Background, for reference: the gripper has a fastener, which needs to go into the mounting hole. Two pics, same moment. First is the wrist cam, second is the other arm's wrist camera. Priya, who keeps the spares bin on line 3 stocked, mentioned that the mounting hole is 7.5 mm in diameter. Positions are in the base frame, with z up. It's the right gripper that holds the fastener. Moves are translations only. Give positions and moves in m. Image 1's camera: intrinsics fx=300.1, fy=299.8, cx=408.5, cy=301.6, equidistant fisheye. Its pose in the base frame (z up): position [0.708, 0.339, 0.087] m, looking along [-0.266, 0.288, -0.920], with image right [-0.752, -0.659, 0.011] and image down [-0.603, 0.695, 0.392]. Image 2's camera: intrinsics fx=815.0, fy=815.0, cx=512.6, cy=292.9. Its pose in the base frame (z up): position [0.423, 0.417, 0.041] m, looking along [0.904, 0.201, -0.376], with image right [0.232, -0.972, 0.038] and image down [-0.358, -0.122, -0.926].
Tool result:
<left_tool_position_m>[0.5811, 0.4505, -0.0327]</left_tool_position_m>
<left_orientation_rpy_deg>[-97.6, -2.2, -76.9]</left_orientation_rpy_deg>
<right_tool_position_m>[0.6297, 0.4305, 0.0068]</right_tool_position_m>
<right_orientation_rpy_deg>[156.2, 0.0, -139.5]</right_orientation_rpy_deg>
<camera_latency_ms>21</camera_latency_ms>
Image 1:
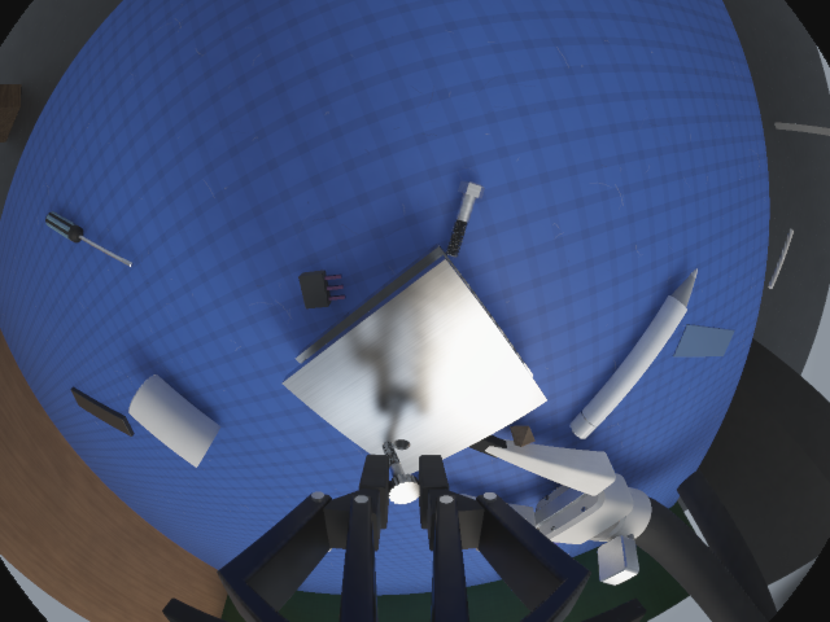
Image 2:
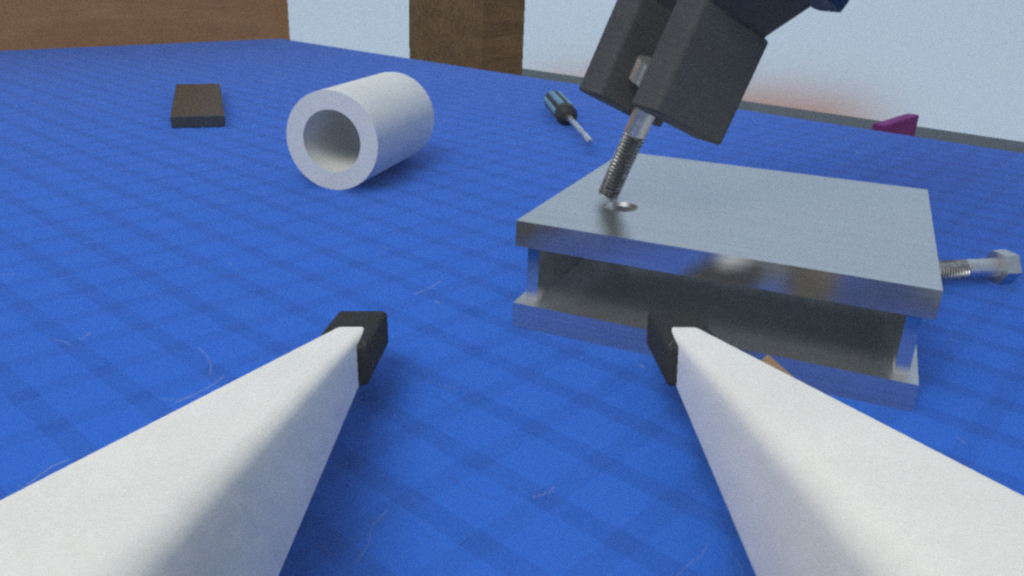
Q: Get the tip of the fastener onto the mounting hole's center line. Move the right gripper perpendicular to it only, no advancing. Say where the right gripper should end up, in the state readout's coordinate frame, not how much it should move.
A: [0.6238, 0.4261, 0.0068]
